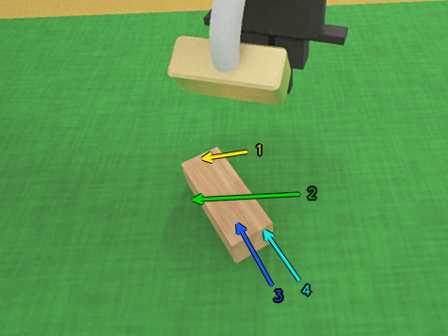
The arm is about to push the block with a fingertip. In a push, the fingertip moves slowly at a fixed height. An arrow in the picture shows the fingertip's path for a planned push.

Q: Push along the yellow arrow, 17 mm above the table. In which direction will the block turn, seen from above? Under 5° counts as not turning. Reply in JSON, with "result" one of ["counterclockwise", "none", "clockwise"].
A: {"result": "counterclockwise"}
